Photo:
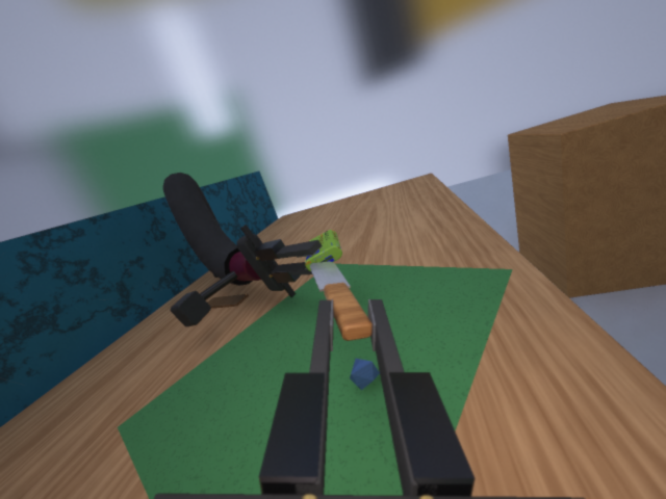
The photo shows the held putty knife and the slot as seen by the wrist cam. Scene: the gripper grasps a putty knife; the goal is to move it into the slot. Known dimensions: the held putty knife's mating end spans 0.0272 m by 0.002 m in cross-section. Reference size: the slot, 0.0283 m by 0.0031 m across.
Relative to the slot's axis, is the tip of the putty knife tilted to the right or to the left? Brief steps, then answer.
Tip at (321,262)
50 mm back along its center line: (329,279)
If it were straight, that would be at (323,284)
The difference has a component of 7.3 px to the right
At about 1.05 px/mm, that's 7.3 / 1.05 = 7.0 mm
Its back end leans asin(7.0 / 50) = 8° that way, so its tip points to the left
So: Left
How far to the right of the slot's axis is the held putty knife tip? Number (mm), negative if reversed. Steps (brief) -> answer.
Tip at (321,262), slot at (322,262)
Gap along the axis ≈ 11.6 mm
Pushed straight in, it lands at (320,258)
Its miss has a component of 1.3 px to the left
Scale that way ≈ 0.86 px/mm
Offset = 1.3 / 0.86 = 1.5 mm
So: -1.5
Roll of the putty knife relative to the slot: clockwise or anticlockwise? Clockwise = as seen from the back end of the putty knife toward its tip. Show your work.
Across its tip, its midline runs from (312,263) to (329,261)
Matched to the slot, that would run from (313,267) to (328,258)
So it's rolled about 28° clockwise
So: Clockwise
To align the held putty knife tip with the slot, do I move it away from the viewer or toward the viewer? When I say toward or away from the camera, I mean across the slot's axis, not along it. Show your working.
Tip at (321,262), slot at (322,262)
Gap along the axis ≈ 11.6 mm
Pushed straight in, it lands at (320,258)
Its miss has a component of 3.7 px toward the viewer
Scale that way ≈ 0.79 px/mm
Offset = 3.7 / 0.79 = 4.7 mm
So: Away
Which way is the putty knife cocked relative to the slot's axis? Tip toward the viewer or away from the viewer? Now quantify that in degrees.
5° away
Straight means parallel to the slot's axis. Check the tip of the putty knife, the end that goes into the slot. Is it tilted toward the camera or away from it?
Away from it
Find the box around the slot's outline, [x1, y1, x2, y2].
[311, 255, 333, 268]
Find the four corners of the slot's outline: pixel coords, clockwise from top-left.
(311,266), (332,255), (333,257), (312,268)
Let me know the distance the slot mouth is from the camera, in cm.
31.9 cm
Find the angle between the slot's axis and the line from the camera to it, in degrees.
24
